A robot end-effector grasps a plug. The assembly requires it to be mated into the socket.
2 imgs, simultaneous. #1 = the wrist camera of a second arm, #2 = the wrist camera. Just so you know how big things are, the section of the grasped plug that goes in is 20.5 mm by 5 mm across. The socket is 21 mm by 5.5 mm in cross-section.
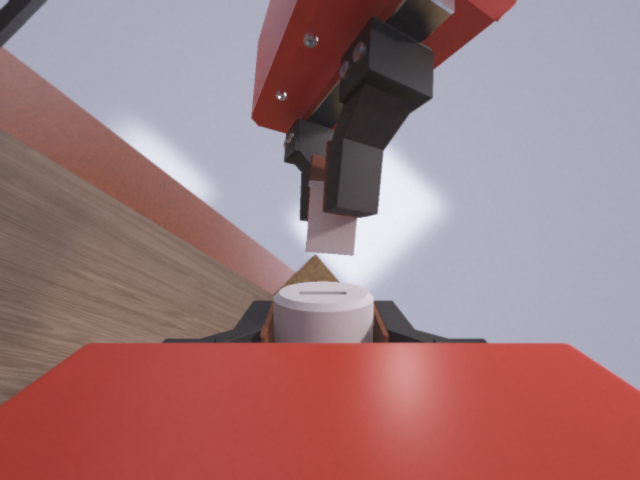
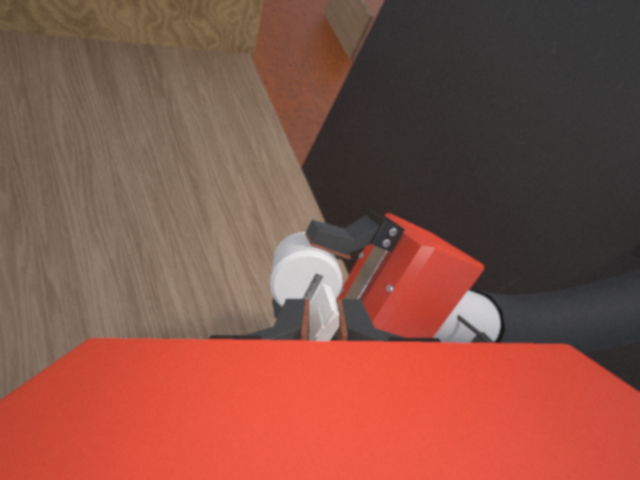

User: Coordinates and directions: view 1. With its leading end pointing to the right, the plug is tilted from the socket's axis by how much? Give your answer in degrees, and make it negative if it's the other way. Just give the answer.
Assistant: -5
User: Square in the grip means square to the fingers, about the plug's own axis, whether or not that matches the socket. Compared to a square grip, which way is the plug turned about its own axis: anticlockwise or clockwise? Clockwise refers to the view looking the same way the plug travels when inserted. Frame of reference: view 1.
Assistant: Clockwise
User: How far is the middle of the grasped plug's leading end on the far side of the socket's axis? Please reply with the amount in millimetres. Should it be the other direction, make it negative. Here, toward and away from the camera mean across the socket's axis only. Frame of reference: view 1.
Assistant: 0.1
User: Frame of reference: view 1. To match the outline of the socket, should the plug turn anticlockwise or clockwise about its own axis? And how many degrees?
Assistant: Anticlockwise, 5 deg
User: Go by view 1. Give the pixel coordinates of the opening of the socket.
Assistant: [322, 292]
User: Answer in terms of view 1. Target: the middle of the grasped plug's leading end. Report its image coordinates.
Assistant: [329, 253]
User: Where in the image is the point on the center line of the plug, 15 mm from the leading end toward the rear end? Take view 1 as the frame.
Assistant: [332, 218]
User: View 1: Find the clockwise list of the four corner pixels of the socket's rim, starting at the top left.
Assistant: [298, 291], [345, 291], [347, 294], [297, 294]
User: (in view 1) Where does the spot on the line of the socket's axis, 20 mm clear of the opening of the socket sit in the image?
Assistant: [322, 246]
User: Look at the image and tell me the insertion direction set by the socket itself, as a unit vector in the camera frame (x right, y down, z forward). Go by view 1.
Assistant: [0.00, 1.00, 0.05]
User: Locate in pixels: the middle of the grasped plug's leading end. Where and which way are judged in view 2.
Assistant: [317, 300]
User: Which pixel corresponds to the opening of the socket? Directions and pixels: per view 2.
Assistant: [312, 288]
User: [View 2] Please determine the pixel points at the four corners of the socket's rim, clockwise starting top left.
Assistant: [315, 272], [323, 276], [308, 303], [300, 301]
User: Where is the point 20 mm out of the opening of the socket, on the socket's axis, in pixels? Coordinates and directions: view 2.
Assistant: [315, 308]
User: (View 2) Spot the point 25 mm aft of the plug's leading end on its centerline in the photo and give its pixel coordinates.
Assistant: [324, 328]
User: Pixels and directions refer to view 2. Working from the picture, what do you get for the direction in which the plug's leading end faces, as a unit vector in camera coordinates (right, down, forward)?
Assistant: [-0.14, -0.29, 0.95]
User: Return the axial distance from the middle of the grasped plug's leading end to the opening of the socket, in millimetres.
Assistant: 17.0 mm
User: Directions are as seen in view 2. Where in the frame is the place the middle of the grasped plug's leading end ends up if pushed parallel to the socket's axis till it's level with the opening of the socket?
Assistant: [314, 284]
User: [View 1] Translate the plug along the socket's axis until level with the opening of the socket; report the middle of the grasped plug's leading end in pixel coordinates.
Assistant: [329, 292]
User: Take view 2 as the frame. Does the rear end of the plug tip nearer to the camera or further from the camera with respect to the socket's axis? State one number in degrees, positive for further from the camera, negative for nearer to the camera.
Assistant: -4
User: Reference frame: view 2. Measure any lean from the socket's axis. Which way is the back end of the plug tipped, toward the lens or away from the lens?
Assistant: Toward the lens
